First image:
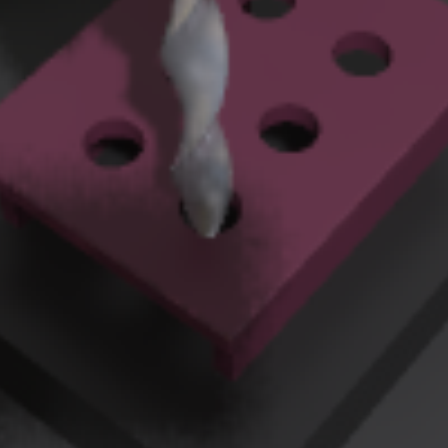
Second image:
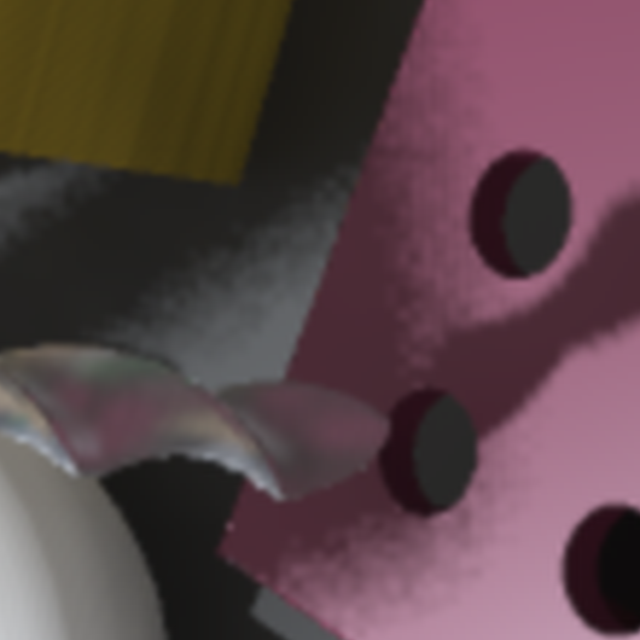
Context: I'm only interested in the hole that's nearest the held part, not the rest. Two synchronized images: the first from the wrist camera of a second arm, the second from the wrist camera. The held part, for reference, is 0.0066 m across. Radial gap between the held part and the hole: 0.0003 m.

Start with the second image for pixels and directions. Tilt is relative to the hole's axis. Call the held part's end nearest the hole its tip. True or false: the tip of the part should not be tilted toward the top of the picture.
False

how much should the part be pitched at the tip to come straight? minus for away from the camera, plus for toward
+5°

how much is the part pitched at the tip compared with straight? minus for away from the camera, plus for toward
-5°

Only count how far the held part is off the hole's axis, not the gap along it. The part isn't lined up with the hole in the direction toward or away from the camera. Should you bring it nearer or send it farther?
Nearer

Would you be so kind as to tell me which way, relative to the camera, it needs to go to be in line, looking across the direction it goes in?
Toward the camera

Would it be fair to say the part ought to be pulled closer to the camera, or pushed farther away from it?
pulled
